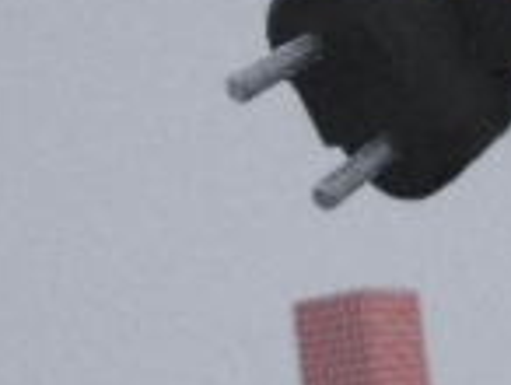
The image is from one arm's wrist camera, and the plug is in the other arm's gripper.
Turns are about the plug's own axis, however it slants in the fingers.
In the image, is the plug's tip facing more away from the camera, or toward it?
toward
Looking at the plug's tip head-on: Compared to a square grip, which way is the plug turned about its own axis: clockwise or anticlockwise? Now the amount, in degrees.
anticlockwise, 12 deg
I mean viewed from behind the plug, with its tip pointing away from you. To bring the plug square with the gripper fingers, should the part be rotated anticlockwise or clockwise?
anticlockwise
